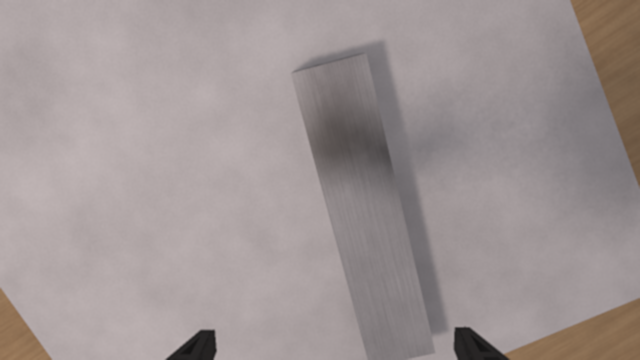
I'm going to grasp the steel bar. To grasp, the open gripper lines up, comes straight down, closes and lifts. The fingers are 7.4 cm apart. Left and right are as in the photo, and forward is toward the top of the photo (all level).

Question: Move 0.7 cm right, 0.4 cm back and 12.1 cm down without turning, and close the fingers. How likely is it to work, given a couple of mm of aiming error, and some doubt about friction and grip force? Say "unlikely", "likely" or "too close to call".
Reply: too close to call

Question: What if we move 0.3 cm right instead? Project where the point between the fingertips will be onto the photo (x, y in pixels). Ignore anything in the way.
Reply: (345, 339)

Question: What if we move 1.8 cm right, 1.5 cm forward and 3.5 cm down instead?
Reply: (382, 250)

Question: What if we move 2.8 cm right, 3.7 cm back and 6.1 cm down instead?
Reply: (395, 338)

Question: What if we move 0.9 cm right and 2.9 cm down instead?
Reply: (358, 295)

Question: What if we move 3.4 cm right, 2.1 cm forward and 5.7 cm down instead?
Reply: (418, 215)

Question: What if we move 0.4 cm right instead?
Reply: (347, 339)
